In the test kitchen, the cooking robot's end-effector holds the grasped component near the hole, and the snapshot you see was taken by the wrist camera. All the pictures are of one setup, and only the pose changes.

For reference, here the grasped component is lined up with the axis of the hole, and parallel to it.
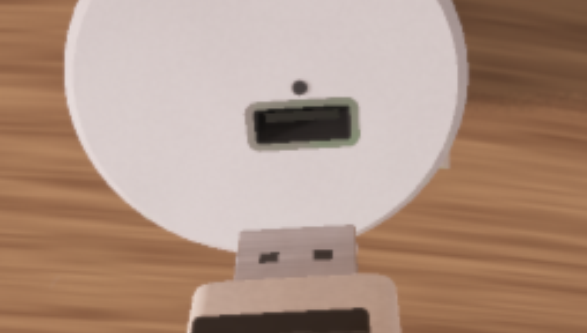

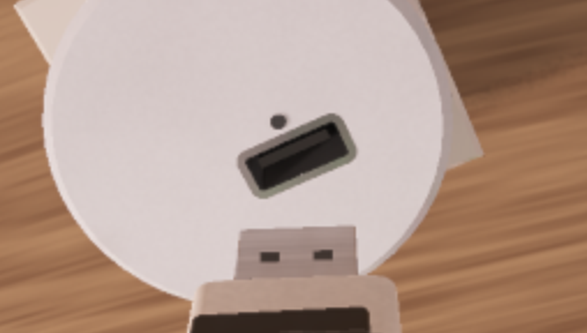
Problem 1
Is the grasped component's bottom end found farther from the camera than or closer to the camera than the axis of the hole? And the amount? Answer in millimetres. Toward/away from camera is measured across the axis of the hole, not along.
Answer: 0.0 mm
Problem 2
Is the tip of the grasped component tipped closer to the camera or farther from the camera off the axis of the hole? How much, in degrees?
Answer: closer, 5 degrees
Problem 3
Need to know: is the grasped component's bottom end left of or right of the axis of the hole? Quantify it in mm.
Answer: right, 0.2 mm
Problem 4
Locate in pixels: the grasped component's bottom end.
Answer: (298, 244)
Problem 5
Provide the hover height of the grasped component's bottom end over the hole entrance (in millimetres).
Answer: 24.3 mm

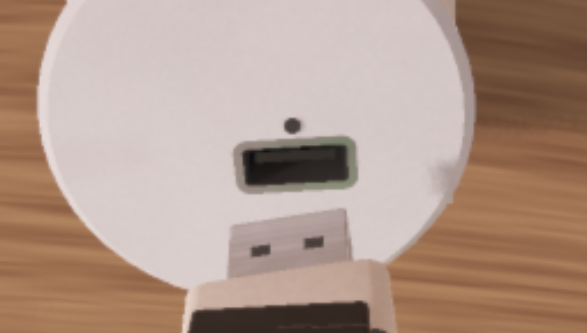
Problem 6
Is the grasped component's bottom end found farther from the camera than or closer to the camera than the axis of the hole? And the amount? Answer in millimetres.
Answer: closer, 1.5 mm
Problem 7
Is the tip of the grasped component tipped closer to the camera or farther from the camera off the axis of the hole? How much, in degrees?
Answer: closer, 2 degrees
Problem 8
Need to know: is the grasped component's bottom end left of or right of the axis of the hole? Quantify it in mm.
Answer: left, 0.2 mm
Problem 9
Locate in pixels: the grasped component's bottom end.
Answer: (291, 232)
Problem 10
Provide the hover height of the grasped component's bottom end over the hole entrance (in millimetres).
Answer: 18.0 mm

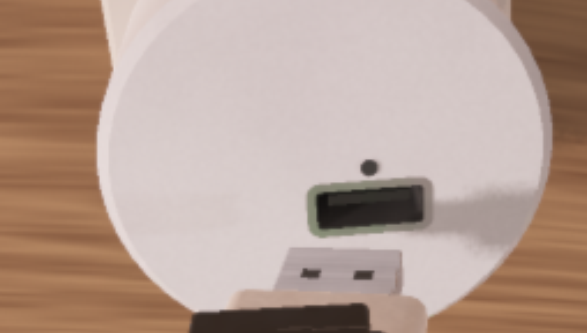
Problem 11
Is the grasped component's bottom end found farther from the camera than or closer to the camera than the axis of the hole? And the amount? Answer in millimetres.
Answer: closer, 0.7 mm
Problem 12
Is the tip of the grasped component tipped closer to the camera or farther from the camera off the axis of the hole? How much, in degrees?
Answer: farther, 7 degrees
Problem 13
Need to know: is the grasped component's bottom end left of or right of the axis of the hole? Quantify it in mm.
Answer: left, 3.8 mm
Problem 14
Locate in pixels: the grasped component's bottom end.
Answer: (346, 265)
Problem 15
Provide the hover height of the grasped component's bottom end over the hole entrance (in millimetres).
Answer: 11.9 mm

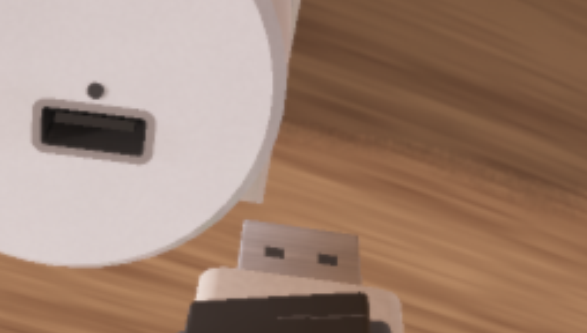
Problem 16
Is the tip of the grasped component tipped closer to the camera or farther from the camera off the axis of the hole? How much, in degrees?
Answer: 0 degrees
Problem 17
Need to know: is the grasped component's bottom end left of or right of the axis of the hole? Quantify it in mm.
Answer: right, 25.0 mm
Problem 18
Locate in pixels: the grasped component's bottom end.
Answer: (298, 244)
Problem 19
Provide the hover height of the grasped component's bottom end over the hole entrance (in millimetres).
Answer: 15.8 mm

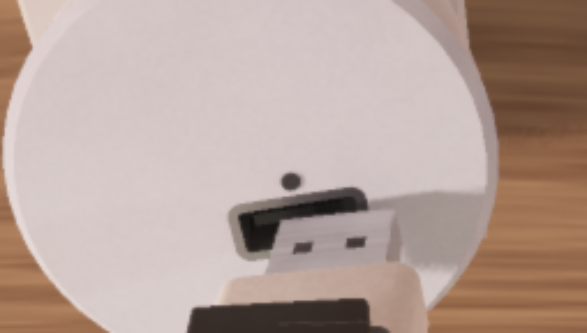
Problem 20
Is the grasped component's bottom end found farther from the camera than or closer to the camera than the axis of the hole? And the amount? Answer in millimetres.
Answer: closer, 0.7 mm
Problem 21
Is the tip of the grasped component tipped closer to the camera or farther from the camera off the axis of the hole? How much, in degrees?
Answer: closer, 3 degrees
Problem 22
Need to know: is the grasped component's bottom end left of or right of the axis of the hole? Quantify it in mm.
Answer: right, 4.3 mm
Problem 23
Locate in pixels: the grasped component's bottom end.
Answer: (341, 230)
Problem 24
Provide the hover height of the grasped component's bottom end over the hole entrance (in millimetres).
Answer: 2.6 mm

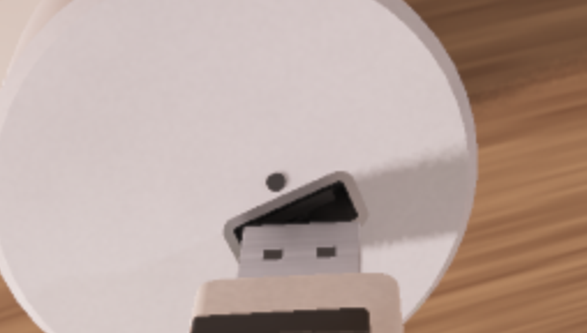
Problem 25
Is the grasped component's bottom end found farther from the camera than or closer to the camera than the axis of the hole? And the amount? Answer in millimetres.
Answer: farther, 1.6 mm
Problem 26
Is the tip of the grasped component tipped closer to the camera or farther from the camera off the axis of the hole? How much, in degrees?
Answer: closer, 2 degrees
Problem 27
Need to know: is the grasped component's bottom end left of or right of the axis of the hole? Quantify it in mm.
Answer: right, 0.1 mm
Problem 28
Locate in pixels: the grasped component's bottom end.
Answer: (303, 241)
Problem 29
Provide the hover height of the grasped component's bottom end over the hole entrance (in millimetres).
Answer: 1.4 mm

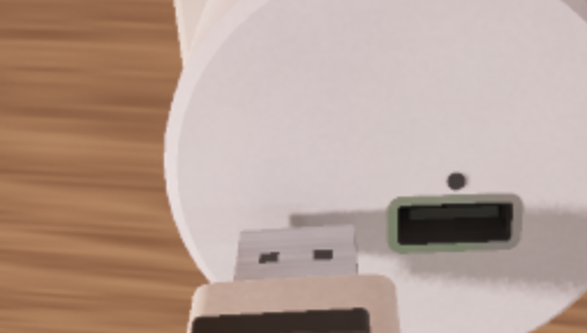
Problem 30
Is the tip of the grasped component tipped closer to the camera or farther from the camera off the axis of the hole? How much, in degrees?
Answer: 0 degrees
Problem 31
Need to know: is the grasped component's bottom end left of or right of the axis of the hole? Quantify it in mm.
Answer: left, 16.8 mm
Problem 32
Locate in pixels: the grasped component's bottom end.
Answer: (298, 244)
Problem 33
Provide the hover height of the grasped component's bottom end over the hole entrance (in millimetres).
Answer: 4.0 mm
